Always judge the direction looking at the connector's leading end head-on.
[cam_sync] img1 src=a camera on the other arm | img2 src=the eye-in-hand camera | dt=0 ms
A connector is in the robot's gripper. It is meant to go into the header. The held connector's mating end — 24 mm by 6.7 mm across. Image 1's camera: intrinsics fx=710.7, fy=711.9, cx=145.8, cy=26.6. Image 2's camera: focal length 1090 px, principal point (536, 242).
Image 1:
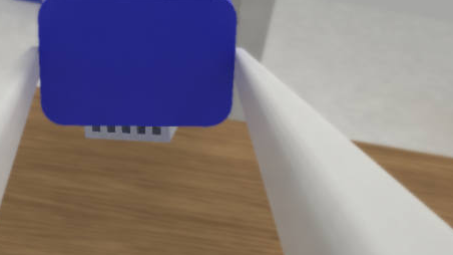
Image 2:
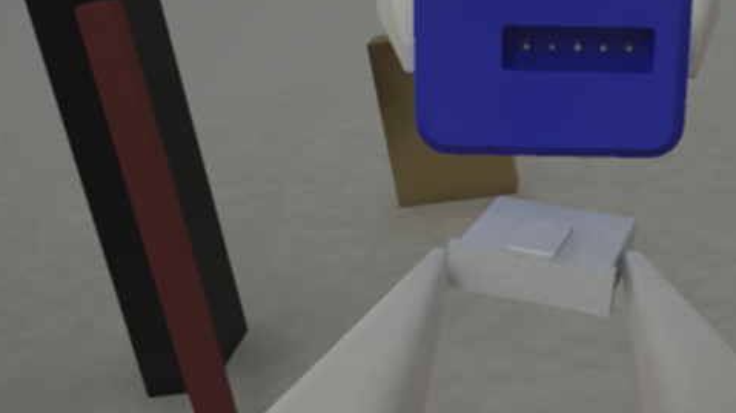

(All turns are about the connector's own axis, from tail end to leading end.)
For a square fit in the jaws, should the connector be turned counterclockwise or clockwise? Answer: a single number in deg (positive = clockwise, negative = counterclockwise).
4
